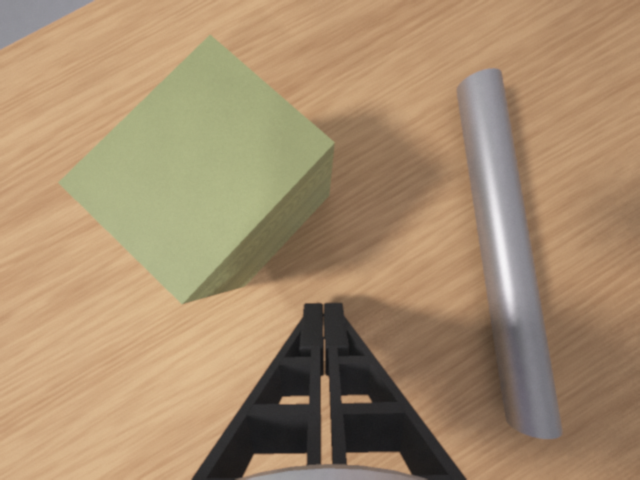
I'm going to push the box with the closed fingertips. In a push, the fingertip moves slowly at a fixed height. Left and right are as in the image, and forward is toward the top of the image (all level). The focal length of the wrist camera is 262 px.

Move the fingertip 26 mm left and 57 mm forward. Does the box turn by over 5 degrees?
Yes.

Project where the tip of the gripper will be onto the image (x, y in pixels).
[269, 197]

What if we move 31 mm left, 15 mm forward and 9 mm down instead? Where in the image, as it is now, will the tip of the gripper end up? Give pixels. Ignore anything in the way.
[263, 282]
